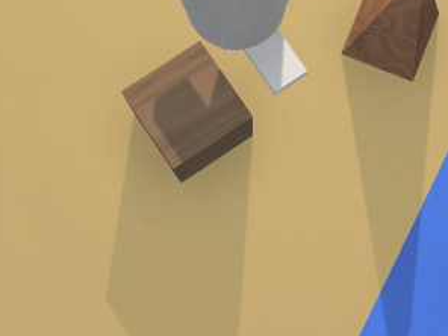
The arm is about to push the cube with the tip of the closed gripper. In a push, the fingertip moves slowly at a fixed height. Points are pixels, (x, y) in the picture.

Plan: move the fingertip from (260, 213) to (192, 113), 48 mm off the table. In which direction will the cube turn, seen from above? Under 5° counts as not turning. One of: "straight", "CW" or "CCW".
straight
